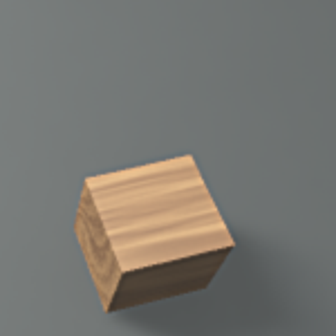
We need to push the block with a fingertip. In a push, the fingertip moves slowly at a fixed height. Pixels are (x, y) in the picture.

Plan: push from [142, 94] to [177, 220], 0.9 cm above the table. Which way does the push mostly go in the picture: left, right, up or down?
down

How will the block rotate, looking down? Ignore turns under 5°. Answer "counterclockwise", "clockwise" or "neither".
clockwise
